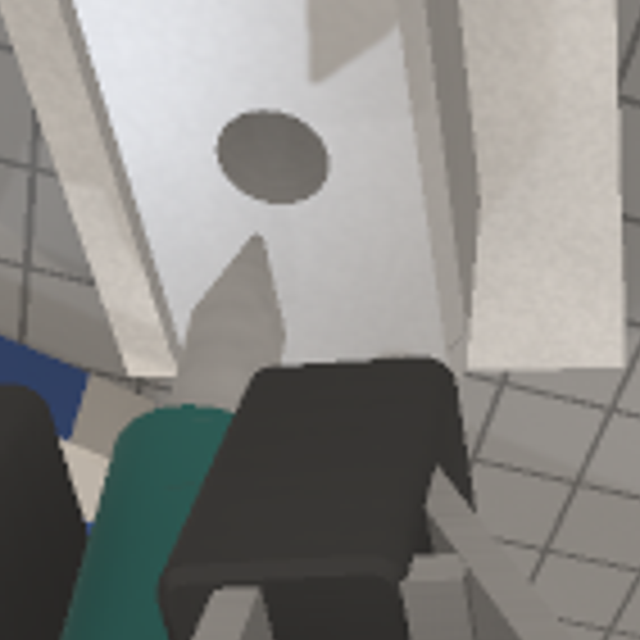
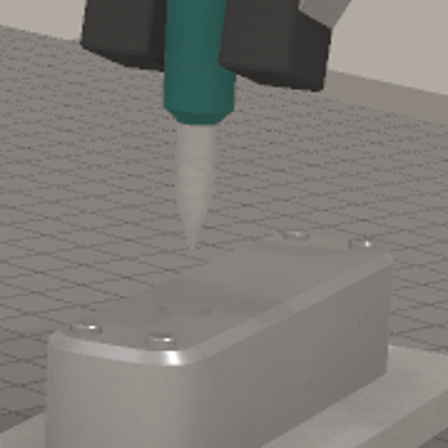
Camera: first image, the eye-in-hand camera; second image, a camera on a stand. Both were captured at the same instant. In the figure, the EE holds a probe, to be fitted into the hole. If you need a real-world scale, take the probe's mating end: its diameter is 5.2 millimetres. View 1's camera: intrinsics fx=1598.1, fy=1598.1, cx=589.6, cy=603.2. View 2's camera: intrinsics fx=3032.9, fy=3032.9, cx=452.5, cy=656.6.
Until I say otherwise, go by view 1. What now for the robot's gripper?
It's lined up and straight, so push it straight in.
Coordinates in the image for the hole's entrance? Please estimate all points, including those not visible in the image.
(273, 158)
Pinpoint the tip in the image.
(257, 239)
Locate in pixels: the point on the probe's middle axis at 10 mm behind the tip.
(231, 355)
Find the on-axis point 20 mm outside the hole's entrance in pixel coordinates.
(223, 381)
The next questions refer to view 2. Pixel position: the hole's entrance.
(184, 310)
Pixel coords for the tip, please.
(191, 247)
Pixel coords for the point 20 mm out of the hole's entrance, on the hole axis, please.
(192, 161)
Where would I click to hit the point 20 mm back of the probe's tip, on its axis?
(198, 96)
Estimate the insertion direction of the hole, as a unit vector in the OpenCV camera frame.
[-0.08, 0.94, 0.34]
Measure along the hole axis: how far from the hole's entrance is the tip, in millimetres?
8 mm
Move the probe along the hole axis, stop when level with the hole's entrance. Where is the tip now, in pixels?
(188, 310)
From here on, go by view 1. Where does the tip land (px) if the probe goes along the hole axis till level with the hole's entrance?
(276, 152)
